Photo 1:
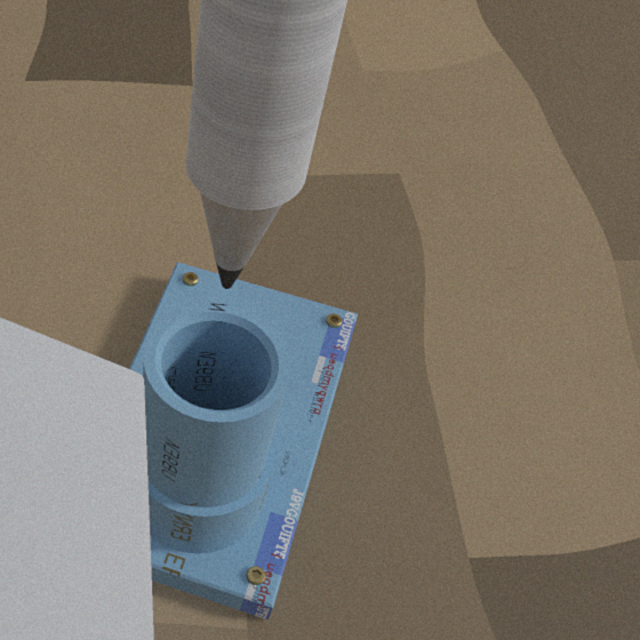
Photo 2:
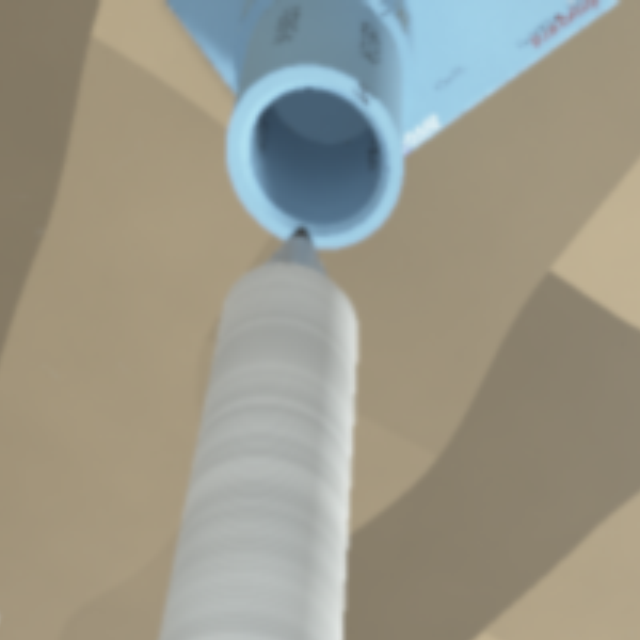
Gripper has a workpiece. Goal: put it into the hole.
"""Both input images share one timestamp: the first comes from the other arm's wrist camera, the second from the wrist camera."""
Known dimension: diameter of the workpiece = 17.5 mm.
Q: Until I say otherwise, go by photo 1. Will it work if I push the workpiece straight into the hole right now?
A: Yes. It's lined up and straight, so push it straight in.
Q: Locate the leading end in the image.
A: (226,285)
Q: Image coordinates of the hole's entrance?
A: (217,360)
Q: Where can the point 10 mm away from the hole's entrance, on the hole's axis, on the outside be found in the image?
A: (222,326)
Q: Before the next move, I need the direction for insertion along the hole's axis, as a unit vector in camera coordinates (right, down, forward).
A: [-0.05, 0.55, 0.84]
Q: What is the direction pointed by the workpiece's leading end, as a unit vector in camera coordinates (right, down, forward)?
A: [-0.05, 0.55, 0.83]
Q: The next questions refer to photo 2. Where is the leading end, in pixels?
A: (301,232)
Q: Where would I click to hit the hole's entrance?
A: (315,162)
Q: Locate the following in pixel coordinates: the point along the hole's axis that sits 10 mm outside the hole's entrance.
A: (312,192)
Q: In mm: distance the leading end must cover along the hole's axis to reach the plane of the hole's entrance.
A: 22.0 mm
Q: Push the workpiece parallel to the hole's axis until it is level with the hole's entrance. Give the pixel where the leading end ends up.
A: (310,164)
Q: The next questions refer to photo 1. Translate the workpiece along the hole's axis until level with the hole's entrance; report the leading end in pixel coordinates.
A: (214,363)
